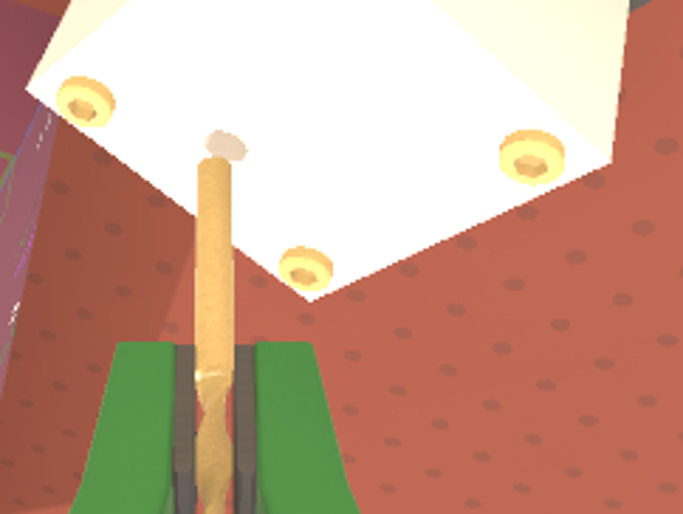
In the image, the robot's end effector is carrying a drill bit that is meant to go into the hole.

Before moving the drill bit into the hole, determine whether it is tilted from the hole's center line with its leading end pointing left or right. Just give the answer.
Left
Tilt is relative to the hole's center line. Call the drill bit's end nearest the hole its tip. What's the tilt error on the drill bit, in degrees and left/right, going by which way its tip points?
15° left
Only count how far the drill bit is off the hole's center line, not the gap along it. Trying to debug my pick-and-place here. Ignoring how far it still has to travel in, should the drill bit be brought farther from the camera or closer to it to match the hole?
Farther
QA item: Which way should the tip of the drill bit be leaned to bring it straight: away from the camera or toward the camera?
The tip should be leaned 6° toward the camera.
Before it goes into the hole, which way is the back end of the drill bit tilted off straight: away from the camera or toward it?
The back end is tilted 6° toward the camera.
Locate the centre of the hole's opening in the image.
x=225, y=146
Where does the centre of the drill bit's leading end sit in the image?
x=214, y=165
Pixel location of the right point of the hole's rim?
x=247, y=154
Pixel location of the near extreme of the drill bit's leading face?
x=218, y=153
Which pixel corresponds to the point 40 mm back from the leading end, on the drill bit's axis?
x=214, y=486
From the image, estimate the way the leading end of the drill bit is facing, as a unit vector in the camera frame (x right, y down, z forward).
[0.01, -0.75, 0.66]
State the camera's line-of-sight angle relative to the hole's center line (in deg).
50°
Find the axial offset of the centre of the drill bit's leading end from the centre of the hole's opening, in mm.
4.1 mm
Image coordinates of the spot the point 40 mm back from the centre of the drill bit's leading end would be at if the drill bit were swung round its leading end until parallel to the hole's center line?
x=98, y=478
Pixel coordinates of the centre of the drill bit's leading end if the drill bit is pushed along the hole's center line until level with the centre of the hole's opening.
x=224, y=139
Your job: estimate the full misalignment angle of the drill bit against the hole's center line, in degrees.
16°
